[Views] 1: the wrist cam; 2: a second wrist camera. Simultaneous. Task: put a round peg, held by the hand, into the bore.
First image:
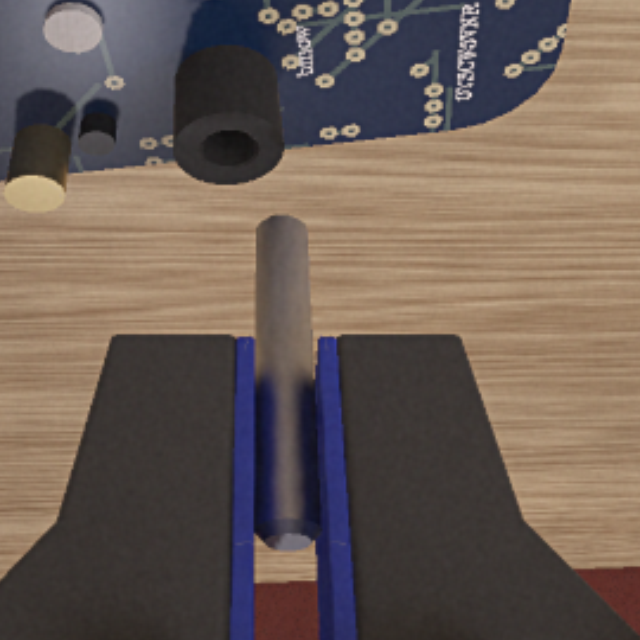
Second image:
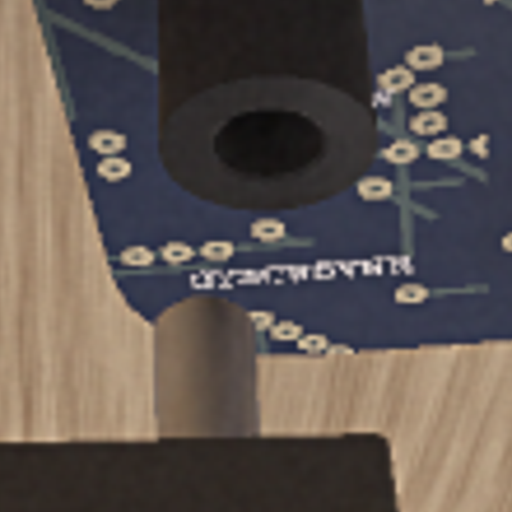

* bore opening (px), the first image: (228, 150)
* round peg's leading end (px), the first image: (281, 224)
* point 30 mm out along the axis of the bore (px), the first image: (242, 466)
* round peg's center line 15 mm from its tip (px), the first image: (284, 375)
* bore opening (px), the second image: (268, 146)
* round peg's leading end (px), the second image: (204, 316)
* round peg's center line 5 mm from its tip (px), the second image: (207, 405)
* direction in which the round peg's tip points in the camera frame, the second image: [0.00, -0.66, 0.75]
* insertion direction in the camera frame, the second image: [0.00, -0.70, 0.71]
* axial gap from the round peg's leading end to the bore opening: 6.6 mm
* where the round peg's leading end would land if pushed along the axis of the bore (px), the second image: (201, 204)
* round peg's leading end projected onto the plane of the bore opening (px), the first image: (276, 170)
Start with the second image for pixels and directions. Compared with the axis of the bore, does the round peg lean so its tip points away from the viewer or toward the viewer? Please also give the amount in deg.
away, 3°
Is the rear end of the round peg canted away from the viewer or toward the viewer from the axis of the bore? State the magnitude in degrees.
toward, 3°
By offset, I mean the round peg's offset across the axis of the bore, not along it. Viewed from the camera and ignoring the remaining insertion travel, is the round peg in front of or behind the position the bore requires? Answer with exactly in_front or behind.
behind
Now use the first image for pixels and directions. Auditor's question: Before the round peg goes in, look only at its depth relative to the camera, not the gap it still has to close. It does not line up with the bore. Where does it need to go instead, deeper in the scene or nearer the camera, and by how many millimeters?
Nearer the camera, 3.6 mm
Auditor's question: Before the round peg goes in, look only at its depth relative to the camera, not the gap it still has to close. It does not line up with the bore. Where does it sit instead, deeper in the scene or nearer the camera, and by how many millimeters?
Deeper in the scene, 3.6 mm
